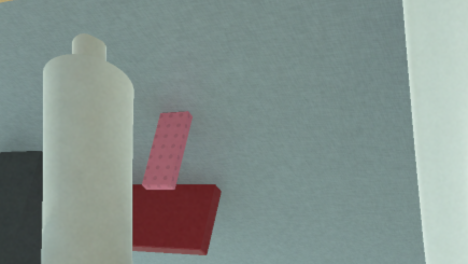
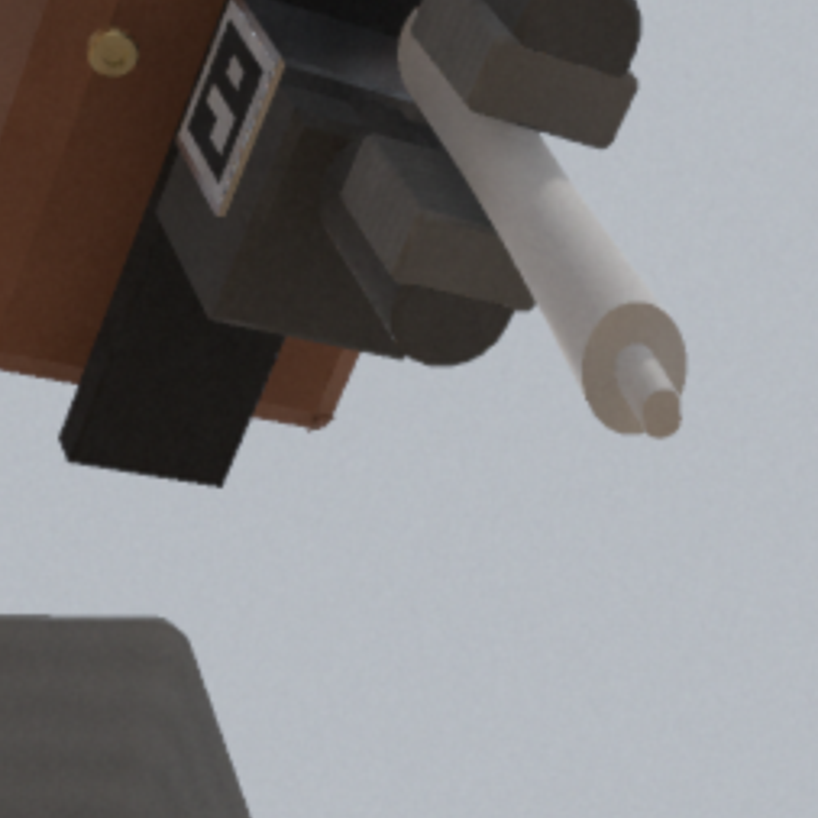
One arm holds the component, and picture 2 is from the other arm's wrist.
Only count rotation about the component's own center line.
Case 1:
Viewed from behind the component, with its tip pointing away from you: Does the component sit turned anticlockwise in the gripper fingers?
no
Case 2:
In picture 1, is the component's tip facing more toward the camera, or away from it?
away
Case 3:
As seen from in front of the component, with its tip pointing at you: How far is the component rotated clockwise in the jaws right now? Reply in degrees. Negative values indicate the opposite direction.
-32
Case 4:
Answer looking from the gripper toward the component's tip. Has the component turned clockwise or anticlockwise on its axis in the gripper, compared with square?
clockwise
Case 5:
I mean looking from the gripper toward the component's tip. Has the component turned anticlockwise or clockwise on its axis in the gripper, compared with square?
clockwise
